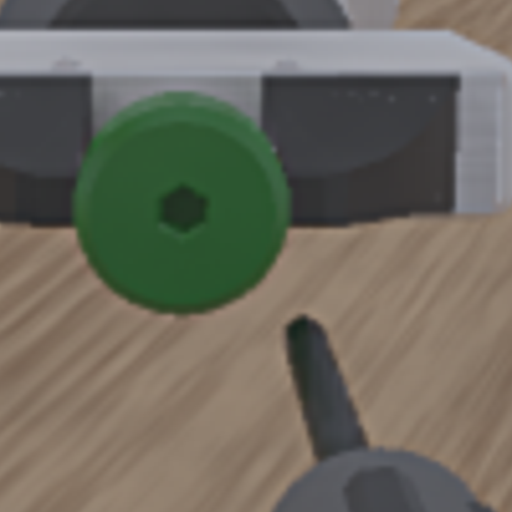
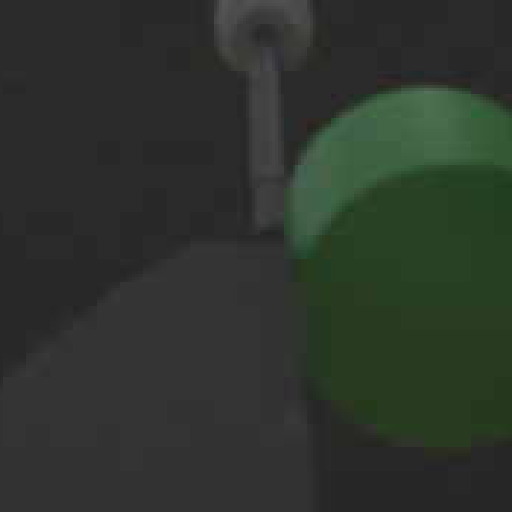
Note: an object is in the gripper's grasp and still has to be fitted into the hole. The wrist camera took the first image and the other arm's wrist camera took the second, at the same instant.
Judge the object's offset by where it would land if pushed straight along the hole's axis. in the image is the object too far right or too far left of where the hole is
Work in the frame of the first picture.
too far right
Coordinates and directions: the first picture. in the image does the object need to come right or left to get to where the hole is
left
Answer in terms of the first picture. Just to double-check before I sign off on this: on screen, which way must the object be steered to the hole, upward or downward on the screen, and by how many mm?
Upward, 11.8 mm
